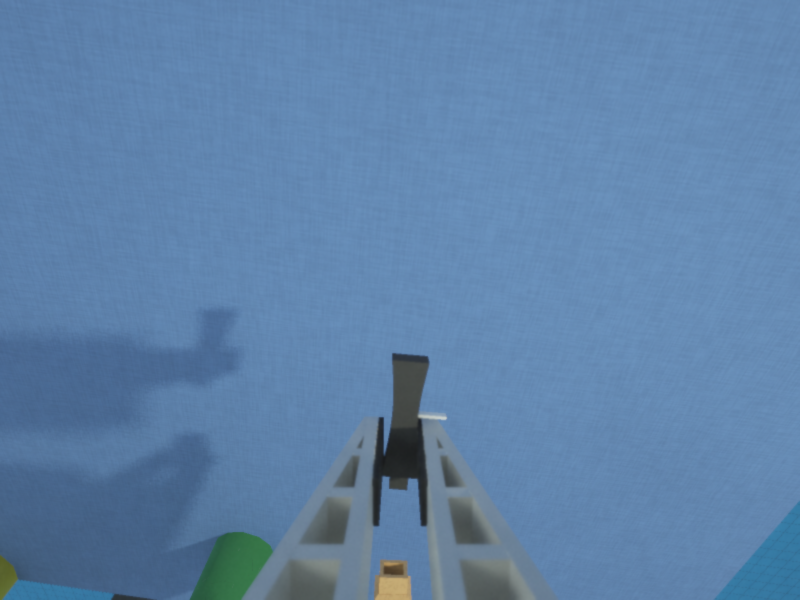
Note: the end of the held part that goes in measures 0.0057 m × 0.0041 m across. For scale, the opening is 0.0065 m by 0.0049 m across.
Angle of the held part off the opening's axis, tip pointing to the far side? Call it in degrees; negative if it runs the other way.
-1
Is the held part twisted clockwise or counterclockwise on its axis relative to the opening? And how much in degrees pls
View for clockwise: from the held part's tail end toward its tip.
0°
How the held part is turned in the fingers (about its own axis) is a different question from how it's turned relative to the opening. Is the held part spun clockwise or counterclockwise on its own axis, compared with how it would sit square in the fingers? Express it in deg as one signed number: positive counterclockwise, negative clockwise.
0
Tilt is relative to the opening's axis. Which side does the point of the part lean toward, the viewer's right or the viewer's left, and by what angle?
The viewer's left, 2°
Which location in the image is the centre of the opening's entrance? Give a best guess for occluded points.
(393,568)
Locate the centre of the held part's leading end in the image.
(397,485)
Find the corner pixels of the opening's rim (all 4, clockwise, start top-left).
(383,562), (403,563), (403,575), (383,574)
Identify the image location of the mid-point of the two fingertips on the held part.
(399,435)
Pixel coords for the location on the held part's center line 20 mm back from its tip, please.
(403,426)
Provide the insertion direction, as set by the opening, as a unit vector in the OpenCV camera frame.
[-0.05, 0.98, 0.19]
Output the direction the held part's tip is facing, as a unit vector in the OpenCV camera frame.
[-0.09, 0.98, 0.17]
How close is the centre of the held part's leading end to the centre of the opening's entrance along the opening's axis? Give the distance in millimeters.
29.5 mm
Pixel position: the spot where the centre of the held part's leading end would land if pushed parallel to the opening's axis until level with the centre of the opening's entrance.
(393,568)
